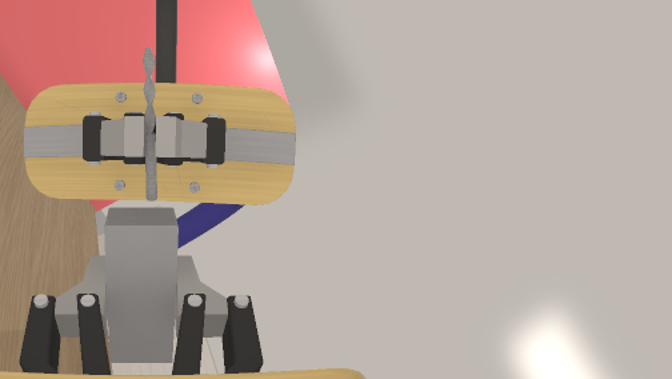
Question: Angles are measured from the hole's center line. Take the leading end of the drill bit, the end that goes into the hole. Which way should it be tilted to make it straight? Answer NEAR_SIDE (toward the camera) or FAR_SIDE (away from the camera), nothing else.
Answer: NEAR_SIDE
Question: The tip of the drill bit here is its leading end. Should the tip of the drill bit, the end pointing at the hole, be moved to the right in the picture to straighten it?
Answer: No
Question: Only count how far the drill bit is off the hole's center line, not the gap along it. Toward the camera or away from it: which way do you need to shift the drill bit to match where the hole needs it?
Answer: Toward
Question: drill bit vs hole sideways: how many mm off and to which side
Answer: 7.2 mm, right
